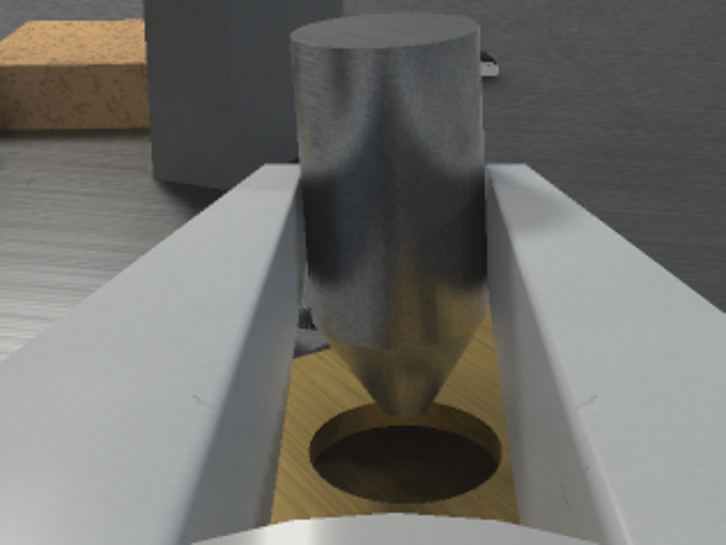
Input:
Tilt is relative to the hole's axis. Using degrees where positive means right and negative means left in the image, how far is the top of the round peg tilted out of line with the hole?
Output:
-3°
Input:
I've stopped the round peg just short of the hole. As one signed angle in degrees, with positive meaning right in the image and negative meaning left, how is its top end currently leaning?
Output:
-3°
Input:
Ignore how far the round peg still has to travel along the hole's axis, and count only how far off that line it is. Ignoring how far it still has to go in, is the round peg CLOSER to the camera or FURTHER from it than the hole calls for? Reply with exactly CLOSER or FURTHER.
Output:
FURTHER
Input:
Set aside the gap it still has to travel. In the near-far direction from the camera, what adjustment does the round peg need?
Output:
Move it nearer the camera.
